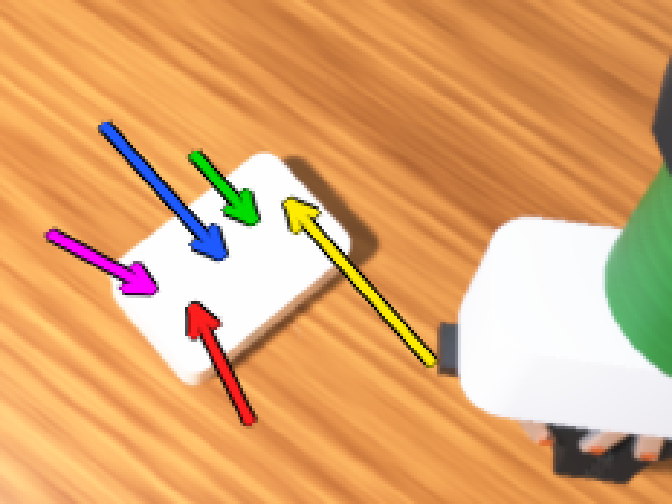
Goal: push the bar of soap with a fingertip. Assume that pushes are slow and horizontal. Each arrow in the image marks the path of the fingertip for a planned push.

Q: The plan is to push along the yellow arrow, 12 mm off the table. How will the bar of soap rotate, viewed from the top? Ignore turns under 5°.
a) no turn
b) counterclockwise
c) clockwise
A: b
